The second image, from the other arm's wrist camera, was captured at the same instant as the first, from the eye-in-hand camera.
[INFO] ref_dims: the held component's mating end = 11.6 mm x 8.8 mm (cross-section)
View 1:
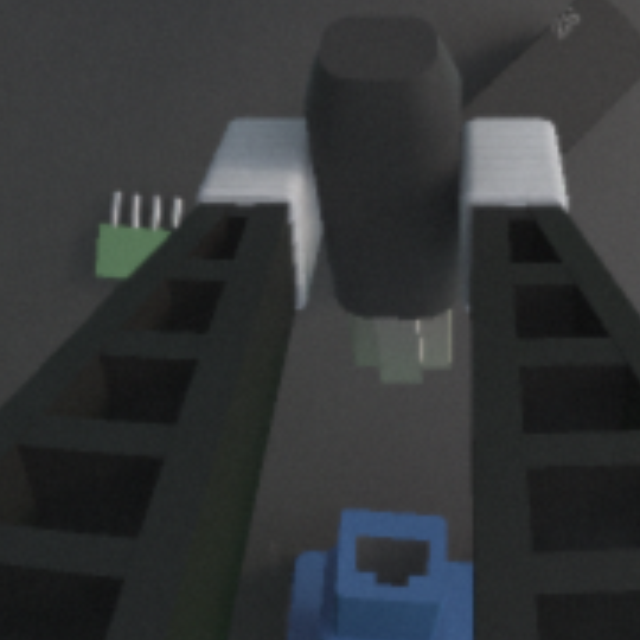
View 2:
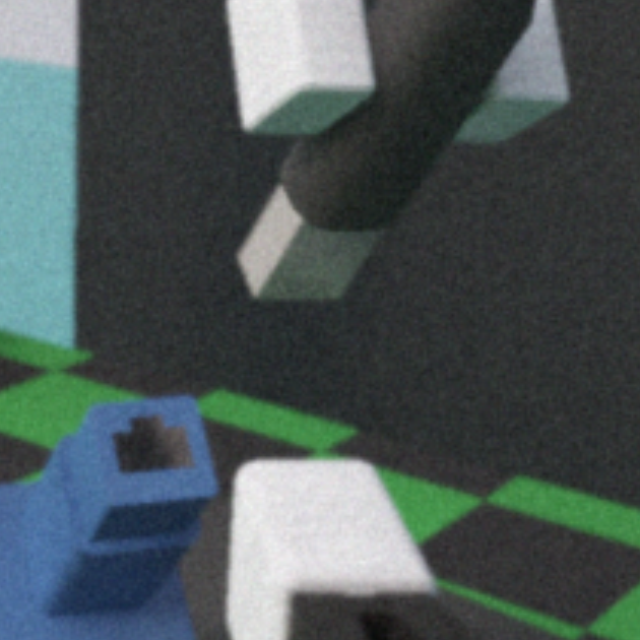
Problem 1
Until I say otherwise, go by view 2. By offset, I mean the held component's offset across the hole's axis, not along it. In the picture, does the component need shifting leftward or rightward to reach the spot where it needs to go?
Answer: It needs shifting leftward.
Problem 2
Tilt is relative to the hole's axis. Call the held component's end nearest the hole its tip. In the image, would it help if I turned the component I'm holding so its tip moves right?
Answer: Yes
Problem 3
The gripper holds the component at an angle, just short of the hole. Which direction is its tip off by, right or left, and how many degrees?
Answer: Left, 6 degrees
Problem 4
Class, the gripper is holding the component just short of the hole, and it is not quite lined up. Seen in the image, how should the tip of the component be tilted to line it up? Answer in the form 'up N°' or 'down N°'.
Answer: up 11°
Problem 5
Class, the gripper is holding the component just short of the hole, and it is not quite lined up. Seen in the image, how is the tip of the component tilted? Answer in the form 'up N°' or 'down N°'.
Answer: down 11°
